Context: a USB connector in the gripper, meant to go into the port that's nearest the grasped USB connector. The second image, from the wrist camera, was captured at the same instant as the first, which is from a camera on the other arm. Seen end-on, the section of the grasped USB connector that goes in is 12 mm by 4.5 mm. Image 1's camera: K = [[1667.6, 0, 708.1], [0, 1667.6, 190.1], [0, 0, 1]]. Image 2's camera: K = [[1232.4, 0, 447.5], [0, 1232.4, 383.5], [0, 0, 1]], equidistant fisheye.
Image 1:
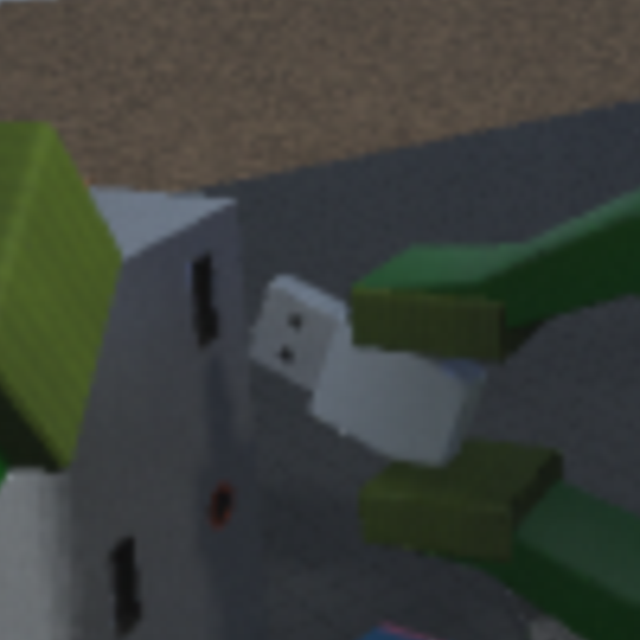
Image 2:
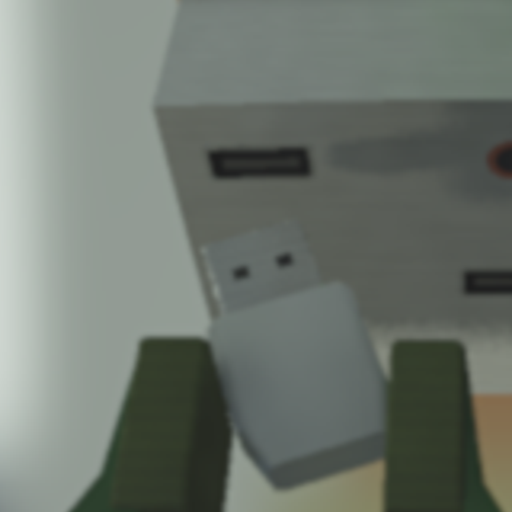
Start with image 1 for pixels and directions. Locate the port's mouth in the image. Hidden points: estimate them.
[204, 301]
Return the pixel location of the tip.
[265, 314]
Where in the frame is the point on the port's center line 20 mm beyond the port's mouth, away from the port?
[335, 314]
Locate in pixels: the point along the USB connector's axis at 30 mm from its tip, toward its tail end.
[452, 414]
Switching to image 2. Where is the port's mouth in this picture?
[259, 163]
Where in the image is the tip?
[252, 242]
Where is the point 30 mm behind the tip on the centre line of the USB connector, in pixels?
[326, 449]
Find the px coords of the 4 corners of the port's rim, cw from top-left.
[206, 149], [308, 147], [312, 176], [213, 178]
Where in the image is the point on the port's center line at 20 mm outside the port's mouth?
[241, 288]
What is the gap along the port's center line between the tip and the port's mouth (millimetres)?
11 mm
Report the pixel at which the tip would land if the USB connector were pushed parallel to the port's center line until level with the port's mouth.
[261, 177]
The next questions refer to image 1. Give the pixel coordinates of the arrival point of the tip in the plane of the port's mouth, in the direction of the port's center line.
[194, 306]
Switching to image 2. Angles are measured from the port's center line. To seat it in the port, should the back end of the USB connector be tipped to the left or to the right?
left
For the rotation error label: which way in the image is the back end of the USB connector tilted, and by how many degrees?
Right, 21°
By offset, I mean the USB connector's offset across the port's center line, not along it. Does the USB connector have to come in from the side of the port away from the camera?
Yes
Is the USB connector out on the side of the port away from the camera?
Yes
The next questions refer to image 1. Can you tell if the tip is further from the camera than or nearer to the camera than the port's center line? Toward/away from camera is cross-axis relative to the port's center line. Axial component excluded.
nearer
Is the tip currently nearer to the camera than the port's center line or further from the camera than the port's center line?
nearer
